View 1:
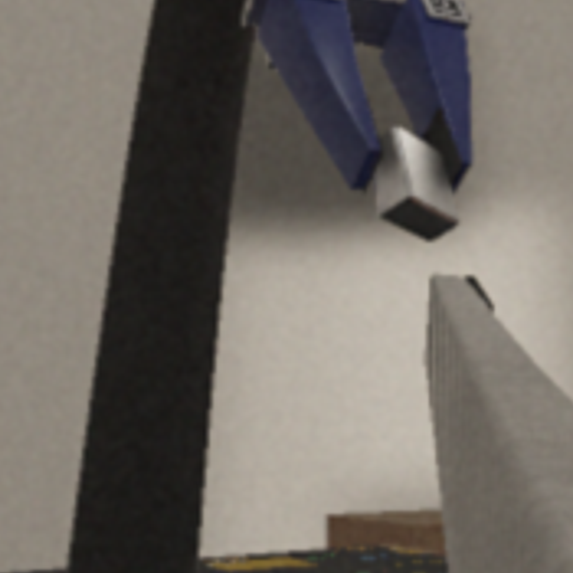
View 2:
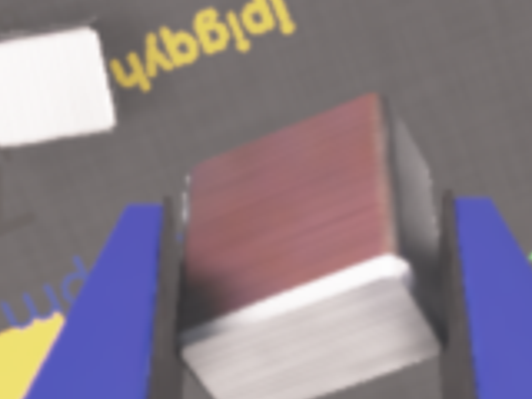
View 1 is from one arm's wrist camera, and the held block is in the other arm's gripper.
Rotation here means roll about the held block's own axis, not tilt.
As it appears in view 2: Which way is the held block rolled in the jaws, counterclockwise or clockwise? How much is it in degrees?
Counterclockwise, 25°
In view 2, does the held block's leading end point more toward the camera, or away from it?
Away
